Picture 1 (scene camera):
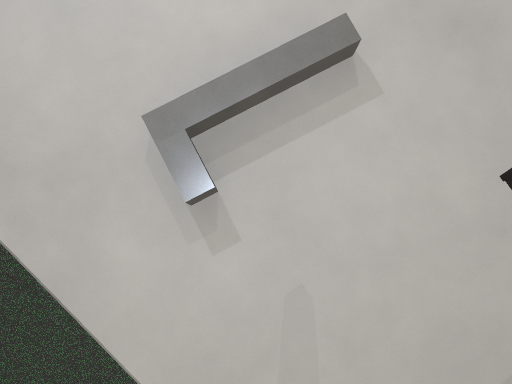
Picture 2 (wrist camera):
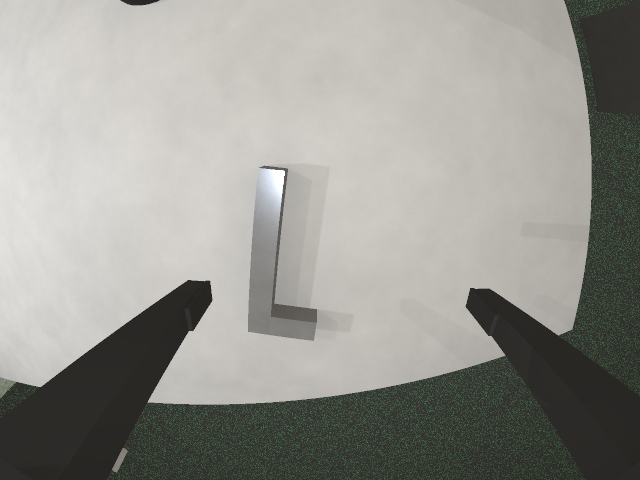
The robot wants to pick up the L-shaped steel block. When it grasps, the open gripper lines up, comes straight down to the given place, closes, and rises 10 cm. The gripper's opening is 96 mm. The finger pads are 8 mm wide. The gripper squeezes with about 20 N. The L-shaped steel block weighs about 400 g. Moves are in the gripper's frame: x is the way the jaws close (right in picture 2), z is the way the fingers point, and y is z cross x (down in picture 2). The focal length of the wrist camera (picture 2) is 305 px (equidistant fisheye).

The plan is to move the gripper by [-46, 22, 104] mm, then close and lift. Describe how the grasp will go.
It's held firmly, and lifts cleanly.

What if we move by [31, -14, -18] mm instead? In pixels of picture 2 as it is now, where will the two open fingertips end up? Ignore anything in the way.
[291, 283] and [563, 283]

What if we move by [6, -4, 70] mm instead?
[261, 227] and [426, 233]

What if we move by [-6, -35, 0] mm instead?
[188, 193] and [471, 205]

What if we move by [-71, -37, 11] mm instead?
[74, 189] and [281, 185]
